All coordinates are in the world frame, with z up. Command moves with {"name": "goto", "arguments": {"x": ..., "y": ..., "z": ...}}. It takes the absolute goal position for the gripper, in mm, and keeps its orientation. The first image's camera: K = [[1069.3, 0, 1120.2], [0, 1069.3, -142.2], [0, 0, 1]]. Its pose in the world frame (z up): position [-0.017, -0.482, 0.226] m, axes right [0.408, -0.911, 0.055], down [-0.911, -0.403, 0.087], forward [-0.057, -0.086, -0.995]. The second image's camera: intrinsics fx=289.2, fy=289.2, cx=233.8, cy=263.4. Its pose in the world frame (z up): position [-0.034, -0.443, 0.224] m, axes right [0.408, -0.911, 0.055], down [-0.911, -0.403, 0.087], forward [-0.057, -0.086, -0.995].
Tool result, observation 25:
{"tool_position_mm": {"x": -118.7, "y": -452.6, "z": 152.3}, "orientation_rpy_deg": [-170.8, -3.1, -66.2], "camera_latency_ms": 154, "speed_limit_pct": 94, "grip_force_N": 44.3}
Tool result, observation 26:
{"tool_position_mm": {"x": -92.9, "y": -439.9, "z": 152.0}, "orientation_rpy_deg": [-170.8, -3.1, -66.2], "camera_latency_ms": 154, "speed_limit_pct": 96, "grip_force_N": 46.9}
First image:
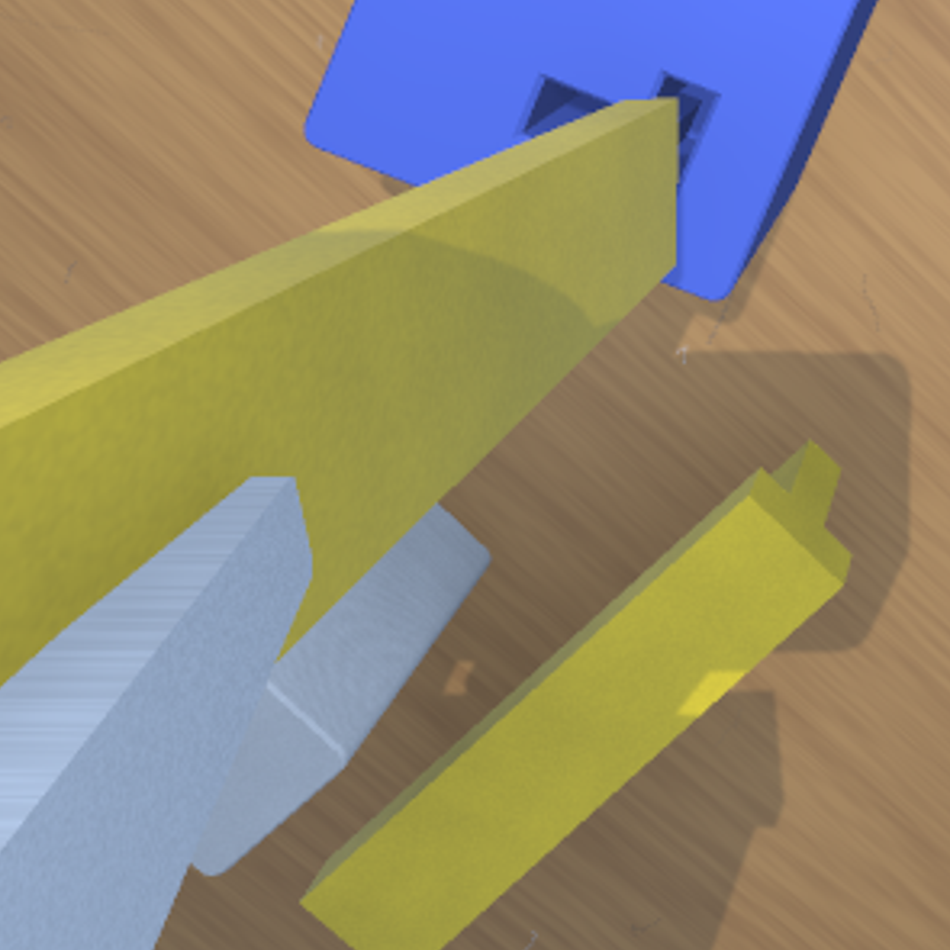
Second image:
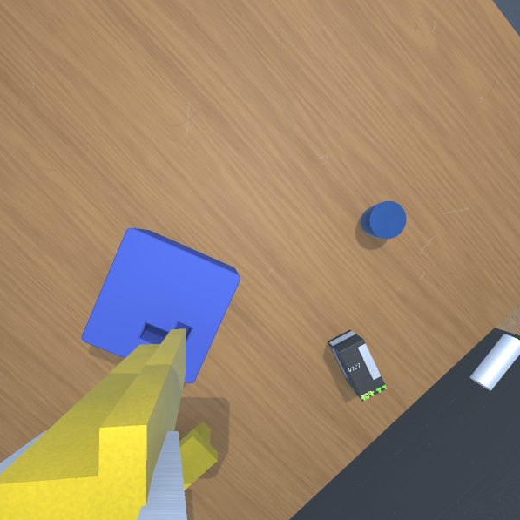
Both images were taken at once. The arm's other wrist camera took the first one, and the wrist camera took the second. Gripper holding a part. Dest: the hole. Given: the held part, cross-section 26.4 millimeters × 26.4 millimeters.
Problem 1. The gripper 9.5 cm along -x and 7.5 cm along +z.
{"name": "goto", "arguments": {"x": -187.9, "y": -439.9, "z": 227.0}}
